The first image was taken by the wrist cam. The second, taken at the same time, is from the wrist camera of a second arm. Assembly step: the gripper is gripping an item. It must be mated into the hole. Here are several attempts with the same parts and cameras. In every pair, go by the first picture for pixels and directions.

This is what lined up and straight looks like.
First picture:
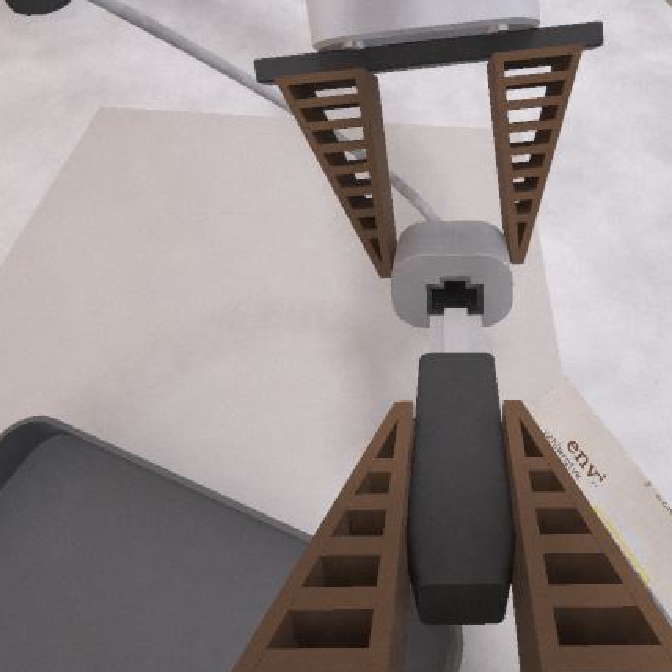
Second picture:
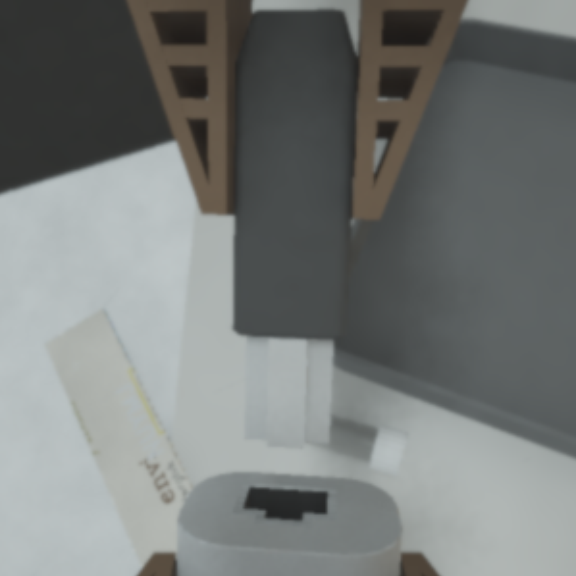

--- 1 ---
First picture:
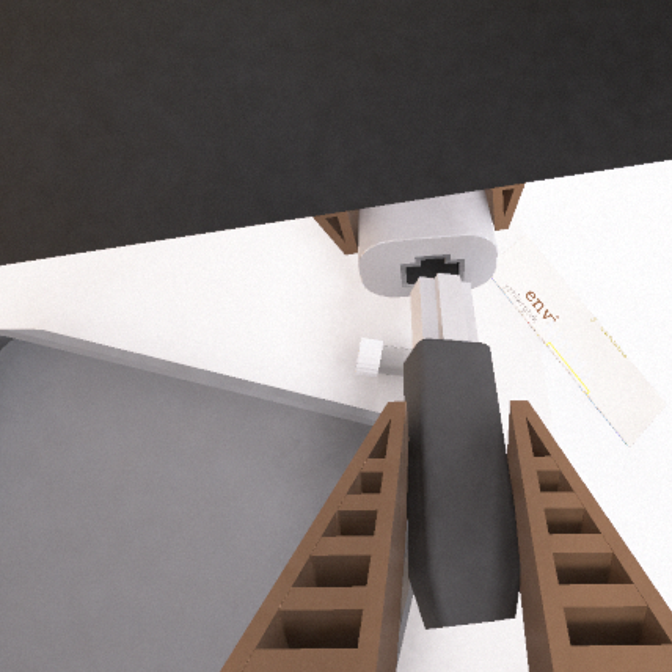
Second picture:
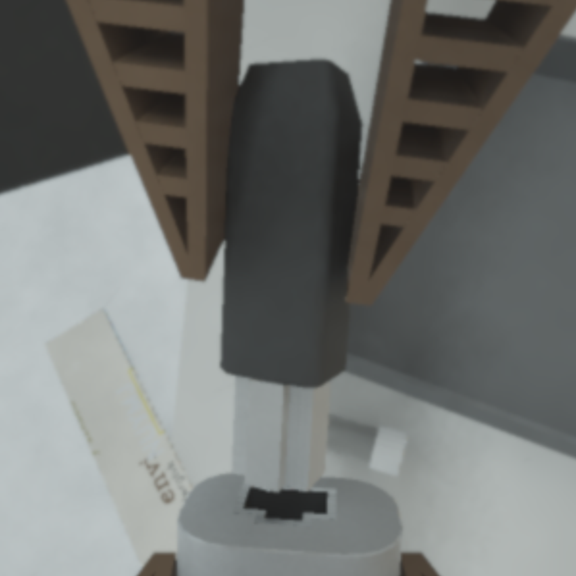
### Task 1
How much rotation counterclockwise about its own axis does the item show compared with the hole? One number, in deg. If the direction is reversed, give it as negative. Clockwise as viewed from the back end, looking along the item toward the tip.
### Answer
-19

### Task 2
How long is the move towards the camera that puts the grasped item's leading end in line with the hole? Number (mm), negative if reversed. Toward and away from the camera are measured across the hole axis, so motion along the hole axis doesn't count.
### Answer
-1
